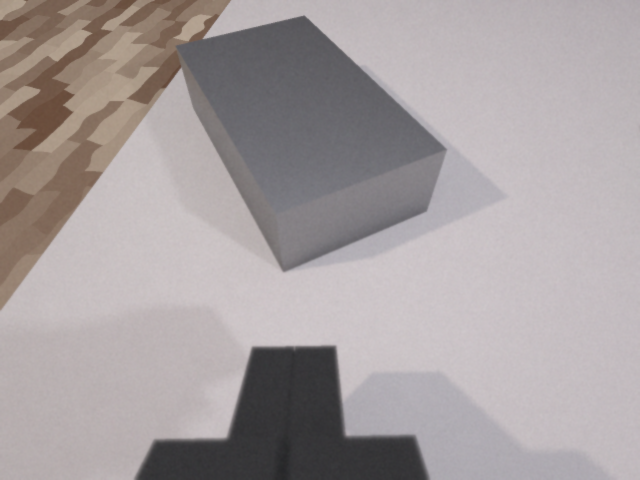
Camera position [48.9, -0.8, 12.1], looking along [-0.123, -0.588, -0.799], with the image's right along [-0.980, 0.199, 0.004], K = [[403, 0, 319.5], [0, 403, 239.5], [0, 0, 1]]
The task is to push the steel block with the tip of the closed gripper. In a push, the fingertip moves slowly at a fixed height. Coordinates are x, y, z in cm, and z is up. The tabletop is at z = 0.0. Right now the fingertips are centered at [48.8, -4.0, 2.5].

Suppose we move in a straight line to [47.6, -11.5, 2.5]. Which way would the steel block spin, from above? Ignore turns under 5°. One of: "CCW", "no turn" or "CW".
no turn

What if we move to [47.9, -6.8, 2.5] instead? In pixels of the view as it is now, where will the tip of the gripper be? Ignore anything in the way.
[311, 271]
